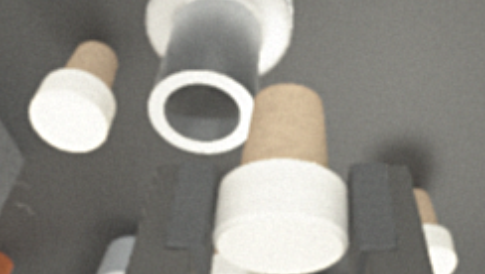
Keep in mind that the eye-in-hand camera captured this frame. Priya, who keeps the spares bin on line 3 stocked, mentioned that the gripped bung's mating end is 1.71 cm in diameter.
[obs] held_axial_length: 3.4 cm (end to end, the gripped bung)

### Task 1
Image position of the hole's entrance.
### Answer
(202, 113)
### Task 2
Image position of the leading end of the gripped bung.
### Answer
(287, 107)
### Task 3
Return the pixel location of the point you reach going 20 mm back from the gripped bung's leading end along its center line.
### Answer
(283, 185)
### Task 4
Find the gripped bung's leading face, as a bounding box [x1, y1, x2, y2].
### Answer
[252, 84, 322, 128]
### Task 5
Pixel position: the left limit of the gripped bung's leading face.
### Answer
(252, 104)
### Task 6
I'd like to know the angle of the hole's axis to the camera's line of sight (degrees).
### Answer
40
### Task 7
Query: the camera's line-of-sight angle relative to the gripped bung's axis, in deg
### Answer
50
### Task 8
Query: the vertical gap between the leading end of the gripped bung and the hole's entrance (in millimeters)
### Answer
5.2
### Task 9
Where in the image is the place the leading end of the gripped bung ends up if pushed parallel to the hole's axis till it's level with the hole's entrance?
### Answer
(287, 92)
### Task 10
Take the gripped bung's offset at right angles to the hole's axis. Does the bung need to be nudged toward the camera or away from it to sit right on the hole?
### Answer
Away from it
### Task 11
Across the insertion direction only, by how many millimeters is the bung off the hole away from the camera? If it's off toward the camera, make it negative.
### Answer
-8.5 mm
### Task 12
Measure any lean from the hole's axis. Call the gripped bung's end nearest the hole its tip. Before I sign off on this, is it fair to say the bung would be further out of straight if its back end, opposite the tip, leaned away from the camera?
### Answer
Yes
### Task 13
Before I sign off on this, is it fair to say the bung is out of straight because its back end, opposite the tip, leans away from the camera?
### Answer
Yes
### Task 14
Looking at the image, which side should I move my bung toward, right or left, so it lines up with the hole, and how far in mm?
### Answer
Left, 18.4 mm
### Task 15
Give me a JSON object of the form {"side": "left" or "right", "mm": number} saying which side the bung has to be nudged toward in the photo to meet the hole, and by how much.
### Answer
{"side": "left", "mm": 18.4}
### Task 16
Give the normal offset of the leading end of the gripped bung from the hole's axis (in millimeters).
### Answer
20.3
